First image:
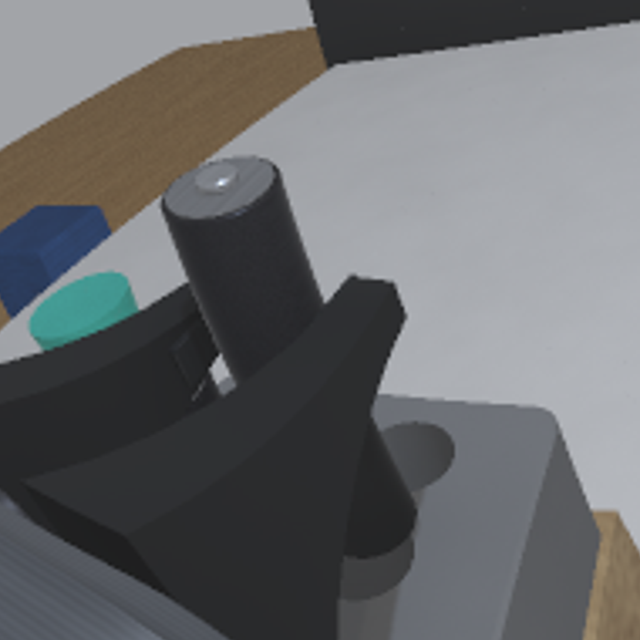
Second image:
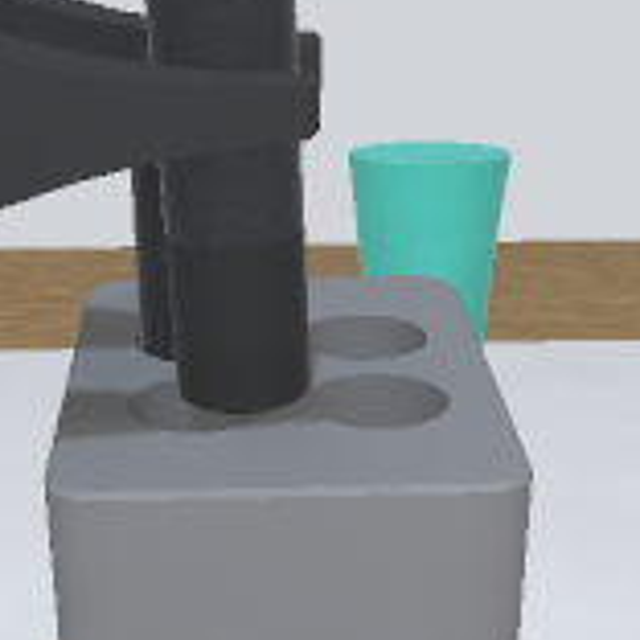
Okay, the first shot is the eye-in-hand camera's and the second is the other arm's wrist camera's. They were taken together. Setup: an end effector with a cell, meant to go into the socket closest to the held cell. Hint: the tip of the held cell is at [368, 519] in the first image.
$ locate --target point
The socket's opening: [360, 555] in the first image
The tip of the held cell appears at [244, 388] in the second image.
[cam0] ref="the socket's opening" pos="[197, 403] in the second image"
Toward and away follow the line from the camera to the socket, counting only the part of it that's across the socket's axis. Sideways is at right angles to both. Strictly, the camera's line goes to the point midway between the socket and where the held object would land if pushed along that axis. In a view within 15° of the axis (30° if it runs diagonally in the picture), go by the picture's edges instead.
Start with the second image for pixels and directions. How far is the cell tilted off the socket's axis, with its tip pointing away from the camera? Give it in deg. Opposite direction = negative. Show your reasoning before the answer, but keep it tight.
Tip at [244, 388]
30 mm back along its center line: [226, 106]
If it were straight, that would be at [238, 104]
The difference has a component of 1.6 px toward the camera
At about 2.23 px/mm, that's 1.6 / 2.23 = 0.7 mm
Its tail end leans asin(0.7 / 30) = 1° that way, so its tip points away from the camera
So: 1
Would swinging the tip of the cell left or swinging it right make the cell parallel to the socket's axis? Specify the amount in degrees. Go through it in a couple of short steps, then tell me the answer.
Tip at [244, 388]
30 mm back along its center line: [226, 106]
If it were straight, that would be at [238, 104]
The difference has a component of 12.2 px left
At about 10.2 px/mm, that's 12.2 / 10.2 = 1.2 mm
Its tail end leans asin(1.2 / 30) = 2° that way, so its tip points right
So: Left, 2°
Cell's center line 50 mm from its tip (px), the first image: [218, 185]
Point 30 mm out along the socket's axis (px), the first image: [262, 375]
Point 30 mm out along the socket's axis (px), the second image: [187, 122]
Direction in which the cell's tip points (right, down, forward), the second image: [0.04, 0.86, 0.51]
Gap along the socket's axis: 1.8 mm
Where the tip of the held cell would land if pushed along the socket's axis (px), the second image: [244, 403]
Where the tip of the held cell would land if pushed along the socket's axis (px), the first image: [373, 527]
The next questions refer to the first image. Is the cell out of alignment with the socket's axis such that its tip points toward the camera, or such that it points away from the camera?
Away
